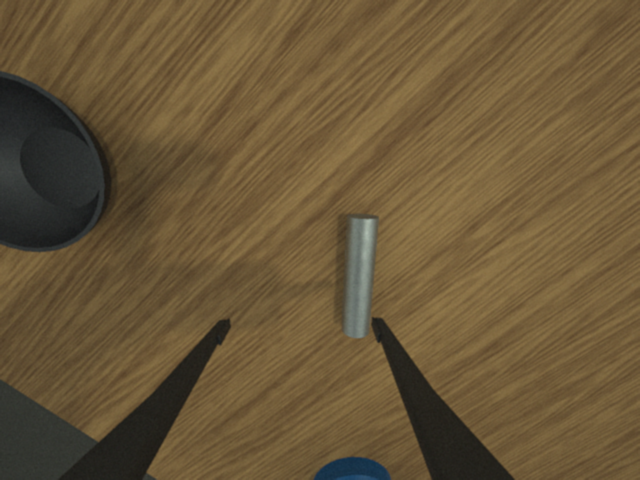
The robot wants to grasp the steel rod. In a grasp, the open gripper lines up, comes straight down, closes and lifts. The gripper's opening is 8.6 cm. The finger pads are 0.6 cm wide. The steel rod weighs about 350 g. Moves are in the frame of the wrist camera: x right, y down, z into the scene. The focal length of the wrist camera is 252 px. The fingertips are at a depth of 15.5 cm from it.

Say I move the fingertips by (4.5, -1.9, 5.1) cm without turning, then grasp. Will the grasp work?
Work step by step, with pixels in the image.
Open fingertips: (308, 278) and (413, 277)
Their height above the table: 1.1 cm
Way in: clear.
The fingers overlap it by 1.3 cm from their tips.
Width at the pads: 2.4 cm
Once gripped, the pads press on it head-on.
Weight: about 350 g
Center of mass: (358, 276), 0.2 cm horizontally from the middle of where it's gripped
The pads can hold that.
Answer: Yes.

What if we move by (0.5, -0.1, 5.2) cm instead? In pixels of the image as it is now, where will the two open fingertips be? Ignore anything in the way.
(259, 301) and (364, 299)

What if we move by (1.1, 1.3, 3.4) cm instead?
(262, 325) and (377, 324)

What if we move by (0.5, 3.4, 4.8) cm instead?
(257, 345) and (364, 343)

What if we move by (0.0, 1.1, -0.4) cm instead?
(228, 343) and (372, 341)

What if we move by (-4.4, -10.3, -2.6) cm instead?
(125, 136) and (295, 135)

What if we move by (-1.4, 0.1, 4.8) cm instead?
(234, 303) and (341, 302)

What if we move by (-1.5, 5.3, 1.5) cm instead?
(215, 394) and (343, 392)

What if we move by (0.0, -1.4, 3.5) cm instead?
(247, 289) and (361, 288)
